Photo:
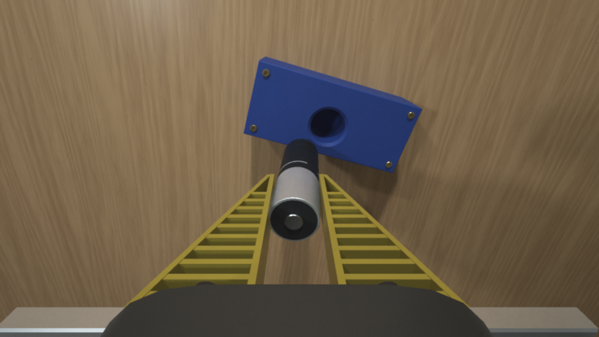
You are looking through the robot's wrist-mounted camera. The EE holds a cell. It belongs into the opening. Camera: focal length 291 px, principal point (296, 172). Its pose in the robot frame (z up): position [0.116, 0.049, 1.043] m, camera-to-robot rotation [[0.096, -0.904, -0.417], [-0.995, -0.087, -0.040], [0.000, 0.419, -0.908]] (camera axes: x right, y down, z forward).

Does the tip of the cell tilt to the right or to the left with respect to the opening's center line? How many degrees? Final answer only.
Right, 3 deg

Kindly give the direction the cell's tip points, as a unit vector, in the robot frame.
[0.02, -0.05, -1.00]

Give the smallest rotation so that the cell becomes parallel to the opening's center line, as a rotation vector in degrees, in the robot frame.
[3, 1, 0]

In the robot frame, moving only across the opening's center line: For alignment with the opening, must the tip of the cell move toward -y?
Yes

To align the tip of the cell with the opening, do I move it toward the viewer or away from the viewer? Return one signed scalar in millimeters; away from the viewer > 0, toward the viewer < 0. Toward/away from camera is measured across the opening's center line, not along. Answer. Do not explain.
-11

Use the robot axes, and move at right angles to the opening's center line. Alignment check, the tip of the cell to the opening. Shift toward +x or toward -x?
+x
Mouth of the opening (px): (327, 127)
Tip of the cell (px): (301, 154)
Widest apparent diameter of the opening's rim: 36 px
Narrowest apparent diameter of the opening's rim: 34 px
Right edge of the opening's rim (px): (345, 124)
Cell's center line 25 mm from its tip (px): (299, 172)
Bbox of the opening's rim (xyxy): [310, 109, 345, 143]
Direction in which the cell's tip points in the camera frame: [0.05, -0.43, 0.90]
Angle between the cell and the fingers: 3 deg
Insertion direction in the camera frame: [0.00, -0.42, 0.91]
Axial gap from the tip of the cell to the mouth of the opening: 10 mm
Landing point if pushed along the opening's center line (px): (300, 149)
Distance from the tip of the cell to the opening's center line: 22 mm
